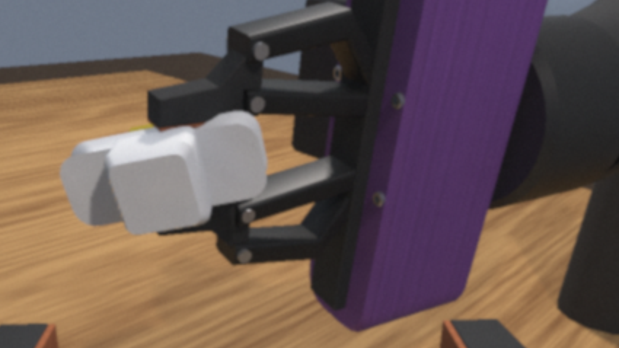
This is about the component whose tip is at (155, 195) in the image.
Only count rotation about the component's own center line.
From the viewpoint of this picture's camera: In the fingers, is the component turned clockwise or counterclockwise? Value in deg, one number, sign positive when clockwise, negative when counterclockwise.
-16.6
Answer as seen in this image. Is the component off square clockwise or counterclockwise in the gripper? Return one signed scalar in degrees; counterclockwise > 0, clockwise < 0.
16.6
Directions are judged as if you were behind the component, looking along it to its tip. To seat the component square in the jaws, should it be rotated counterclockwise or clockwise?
Counterclockwise
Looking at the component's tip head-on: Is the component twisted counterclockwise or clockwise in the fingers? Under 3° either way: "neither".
Counterclockwise
